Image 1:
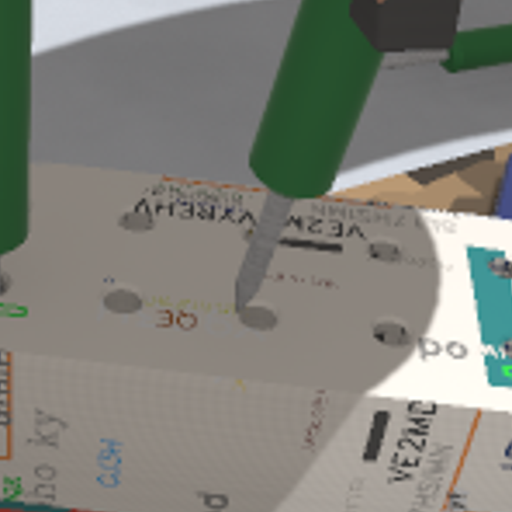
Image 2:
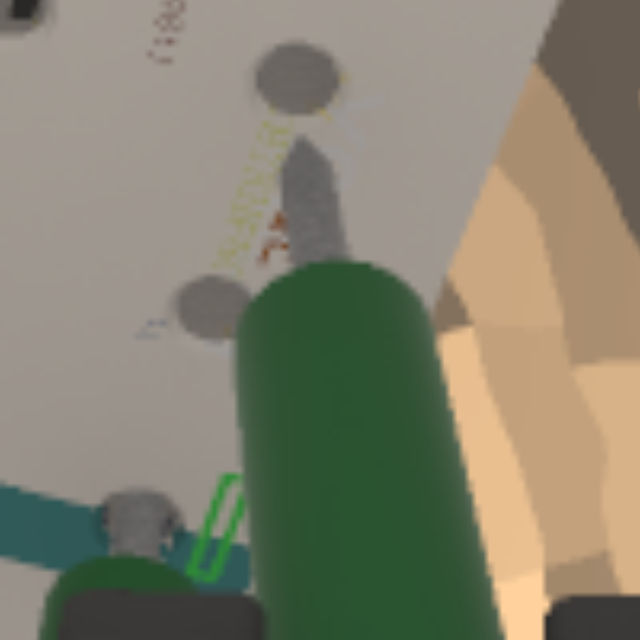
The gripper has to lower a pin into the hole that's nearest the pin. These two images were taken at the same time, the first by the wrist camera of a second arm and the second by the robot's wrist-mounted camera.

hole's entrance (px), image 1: (258, 314)
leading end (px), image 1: (237, 311)
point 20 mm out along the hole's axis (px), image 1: (277, 201)
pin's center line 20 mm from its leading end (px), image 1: (276, 208)
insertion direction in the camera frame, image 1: [-0.04, 0.74, 0.68]
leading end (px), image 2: (300, 139)
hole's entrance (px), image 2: (297, 86)
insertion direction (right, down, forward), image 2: [0.02, -0.46, 0.89]
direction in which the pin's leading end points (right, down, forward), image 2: [-0.10, -0.35, 0.93]
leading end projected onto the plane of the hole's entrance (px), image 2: (301, 129)
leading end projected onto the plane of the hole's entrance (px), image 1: (236, 317)
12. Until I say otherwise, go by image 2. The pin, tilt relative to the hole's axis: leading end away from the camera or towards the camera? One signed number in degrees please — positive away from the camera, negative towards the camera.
8
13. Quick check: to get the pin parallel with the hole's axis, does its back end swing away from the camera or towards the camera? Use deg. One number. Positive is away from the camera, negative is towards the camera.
8
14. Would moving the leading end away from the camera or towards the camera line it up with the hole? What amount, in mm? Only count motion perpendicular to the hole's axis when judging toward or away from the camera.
3.4 mm towards
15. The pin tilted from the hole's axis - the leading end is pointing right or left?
left
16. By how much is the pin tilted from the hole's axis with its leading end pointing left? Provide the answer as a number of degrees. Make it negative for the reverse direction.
6
